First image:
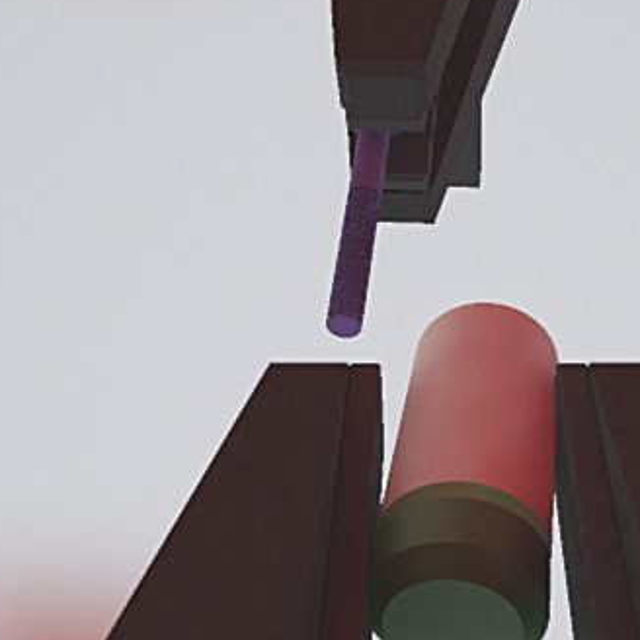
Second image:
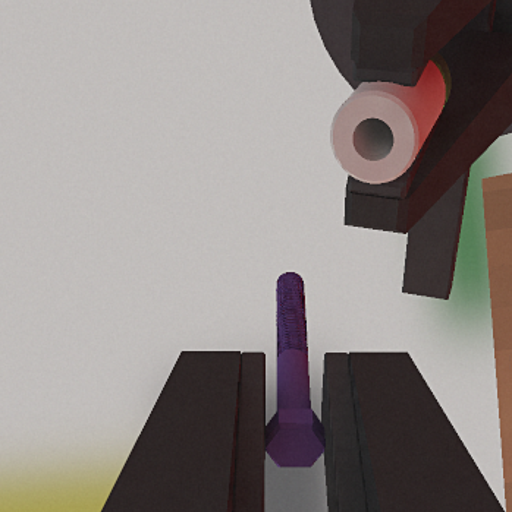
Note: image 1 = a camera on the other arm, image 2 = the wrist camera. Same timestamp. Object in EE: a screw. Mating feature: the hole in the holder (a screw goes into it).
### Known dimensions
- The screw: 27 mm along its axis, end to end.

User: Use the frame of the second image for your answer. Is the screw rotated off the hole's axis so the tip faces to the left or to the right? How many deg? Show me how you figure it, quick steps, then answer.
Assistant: Tip at (290, 283)
20 mm back along its center line: (293, 397)
If it were straight, that would be at (220, 385)
The difference has a component of 70.0 px to the right
At about 11.09 px/mm, that's 70.0 / 11.09 = 6.3 mm
Its back end leans asin(6.3 / 20) = 18° that way, so its tip points to the left
Final answer: 18 degrees left
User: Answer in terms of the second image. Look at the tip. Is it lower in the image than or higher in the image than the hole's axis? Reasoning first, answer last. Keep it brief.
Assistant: Tip at (290, 283), hole at (373, 139)
Gap along the axis ≈ 11.5 mm
Pushed straight in, it lands at (319, 239)
Its miss has a component of 105.5 px toward the bottom of the picture
Scale that way ≈ 8.8 px/mm
Offset = 105.5 / 8.8 = 12.0 mm
Final answer: lower
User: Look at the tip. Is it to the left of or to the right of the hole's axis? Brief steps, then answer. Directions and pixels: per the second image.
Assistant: Tip at (290, 283), hole at (373, 139)
Gap along the axis ≈ 11.5 mm
Pushed straight in, it lands at (319, 239)
Its miss has a component of 48.6 px to the left
Scale that way ≈ 8.8 px/mm
Offset = 48.6 / 8.8 = 5.5 mm
Final answer: left
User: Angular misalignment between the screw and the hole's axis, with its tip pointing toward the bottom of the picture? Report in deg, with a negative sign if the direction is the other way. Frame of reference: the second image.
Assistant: -2
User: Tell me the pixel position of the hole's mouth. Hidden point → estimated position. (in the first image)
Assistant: (486, 361)
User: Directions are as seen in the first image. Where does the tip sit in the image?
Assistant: (343, 327)
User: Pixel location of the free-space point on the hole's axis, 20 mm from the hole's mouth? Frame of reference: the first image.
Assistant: (504, 225)
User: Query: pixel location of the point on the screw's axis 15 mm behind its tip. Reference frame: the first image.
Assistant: (364, 193)
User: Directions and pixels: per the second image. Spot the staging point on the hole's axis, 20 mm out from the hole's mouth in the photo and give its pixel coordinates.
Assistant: (321, 210)
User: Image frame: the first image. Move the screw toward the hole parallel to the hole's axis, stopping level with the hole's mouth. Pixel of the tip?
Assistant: (315, 413)
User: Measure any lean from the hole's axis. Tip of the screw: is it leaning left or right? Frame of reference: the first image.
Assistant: Right.
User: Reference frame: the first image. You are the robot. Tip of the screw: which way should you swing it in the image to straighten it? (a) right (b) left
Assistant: b
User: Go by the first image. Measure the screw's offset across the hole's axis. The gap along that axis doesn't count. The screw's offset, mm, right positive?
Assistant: -10.7 mm
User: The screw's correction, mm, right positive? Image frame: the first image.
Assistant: 10.7 mm
